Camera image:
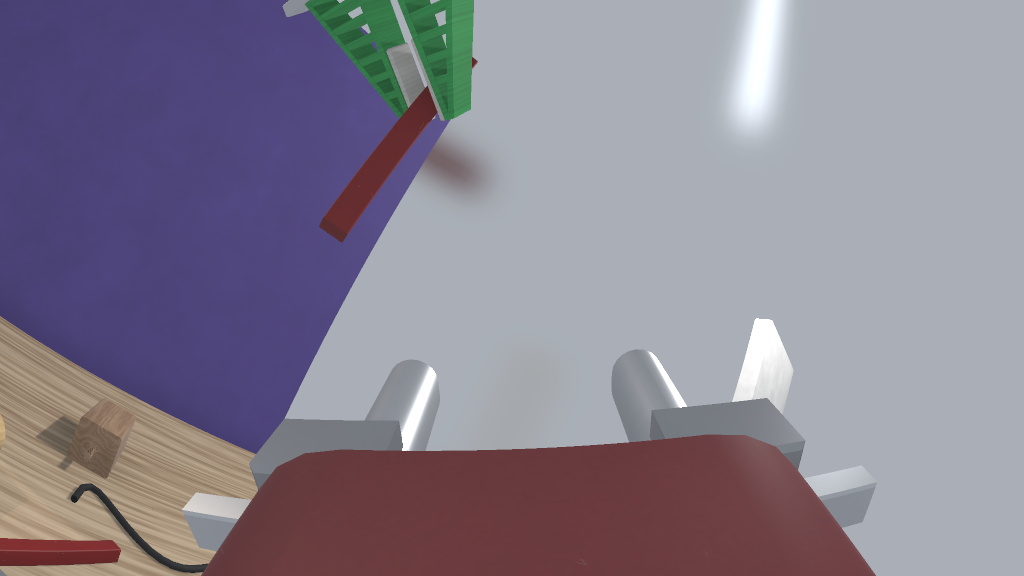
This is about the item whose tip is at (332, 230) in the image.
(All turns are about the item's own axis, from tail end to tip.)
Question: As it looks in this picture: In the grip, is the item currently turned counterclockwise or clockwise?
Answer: Counterclockwise
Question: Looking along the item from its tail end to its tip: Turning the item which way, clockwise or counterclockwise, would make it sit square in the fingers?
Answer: Counterclockwise
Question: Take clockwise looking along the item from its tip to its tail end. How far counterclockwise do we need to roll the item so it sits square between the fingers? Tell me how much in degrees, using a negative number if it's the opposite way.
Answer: -27
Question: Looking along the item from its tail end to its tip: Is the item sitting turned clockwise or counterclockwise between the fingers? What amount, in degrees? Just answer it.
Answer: Clockwise, 27°
